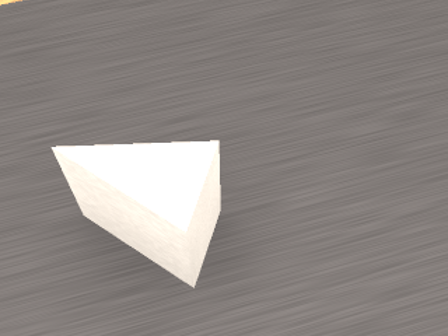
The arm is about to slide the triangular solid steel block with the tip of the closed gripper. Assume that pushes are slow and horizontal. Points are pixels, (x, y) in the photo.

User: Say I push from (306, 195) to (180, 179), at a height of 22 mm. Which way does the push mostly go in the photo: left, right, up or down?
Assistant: left

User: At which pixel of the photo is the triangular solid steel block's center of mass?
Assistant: (159, 207)

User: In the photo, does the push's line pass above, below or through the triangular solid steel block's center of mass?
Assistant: Above it

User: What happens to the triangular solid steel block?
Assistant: It slides, and turns counterclockwise by about 45° (seen from above).
